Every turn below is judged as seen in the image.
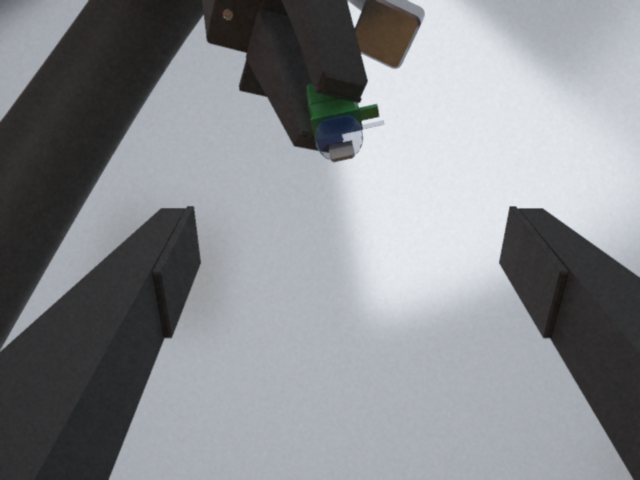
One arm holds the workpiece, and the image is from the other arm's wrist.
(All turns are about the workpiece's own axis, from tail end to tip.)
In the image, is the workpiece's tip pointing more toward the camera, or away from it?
toward
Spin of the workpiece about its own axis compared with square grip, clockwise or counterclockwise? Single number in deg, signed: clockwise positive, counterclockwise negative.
-32
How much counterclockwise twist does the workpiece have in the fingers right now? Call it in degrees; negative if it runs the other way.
32
